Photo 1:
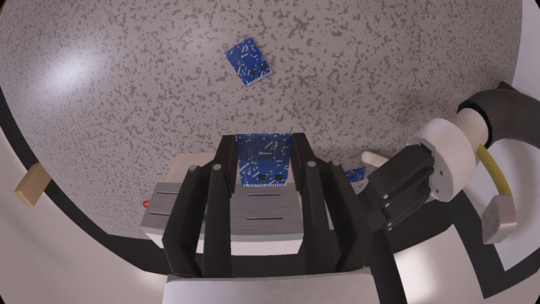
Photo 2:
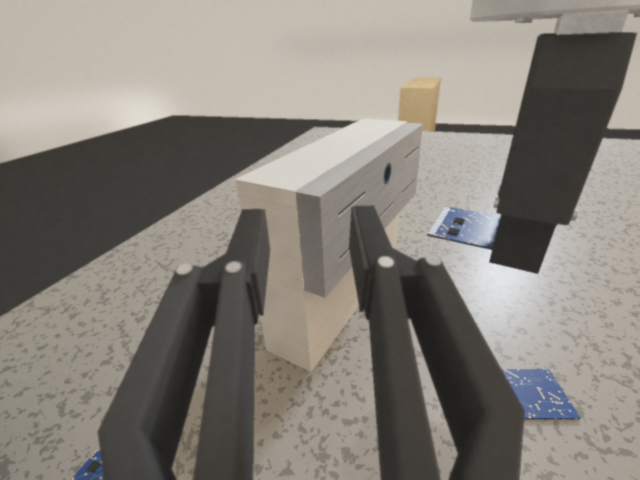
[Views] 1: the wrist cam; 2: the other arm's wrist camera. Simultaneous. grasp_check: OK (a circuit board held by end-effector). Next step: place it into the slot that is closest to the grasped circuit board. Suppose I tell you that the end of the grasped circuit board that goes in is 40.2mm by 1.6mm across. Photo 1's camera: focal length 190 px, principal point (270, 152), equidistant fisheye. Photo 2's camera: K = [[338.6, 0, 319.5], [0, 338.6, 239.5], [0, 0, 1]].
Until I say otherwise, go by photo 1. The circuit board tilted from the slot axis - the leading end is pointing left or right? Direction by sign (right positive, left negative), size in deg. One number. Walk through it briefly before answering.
Leading end at (264, 186)
50 mm back along its center line: (263, 141)
If it were straight, that would be at (263, 141)
The difference has a component of 0.0 px right
At about 1.38 px/mm, that's 0.0 / 1.38 = 0.0 mm
Its tail end leans asin(0.0 / 50) = 0° that way
=> 0
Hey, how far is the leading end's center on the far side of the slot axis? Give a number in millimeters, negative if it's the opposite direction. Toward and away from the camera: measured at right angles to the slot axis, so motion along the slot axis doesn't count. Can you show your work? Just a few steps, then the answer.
Photo 1: leading end at (264, 186), slot at (265, 218)
Photo 2: leading end at (436, 219), slot at (353, 202)
Let g be the gap along the axis, d the offset away from photo 1's camera, and s the offset to the right in photo 1
s ≈ -0.7 mm
In photo 1 it looks 28.8 mm out along the axis: 0.51 g + 0.86 d = 28.8
In photo 2 it looks 51.2 mm out along the axis: 0.92 g + 0.17 d - 0.36 s = 51.2
Solving: g = 55.2 mm, d = 0.7 mm
=> +0.7
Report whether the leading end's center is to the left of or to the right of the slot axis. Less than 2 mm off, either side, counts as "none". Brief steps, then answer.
Leading end at (264, 186), slot at (265, 218)
Gap along the axis ≈ 55.5 mm
Pushed straight in, it lands at (264, 217)
Its miss has a component of 0.6 px left
Scale that way ≈ 0.89 px/mm
Offset = 0.6 / 0.89 = 0.7 mm
=> none
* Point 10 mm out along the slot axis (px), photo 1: (265, 213)
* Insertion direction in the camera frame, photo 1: [-0.02, 0.77, 0.63]
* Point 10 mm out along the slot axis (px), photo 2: (366, 205)
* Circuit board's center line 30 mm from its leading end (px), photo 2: (490, 230)
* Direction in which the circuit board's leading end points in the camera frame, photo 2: [-0.86, -0.23, 0.46]
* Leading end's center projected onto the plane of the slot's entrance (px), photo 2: (353, 203)
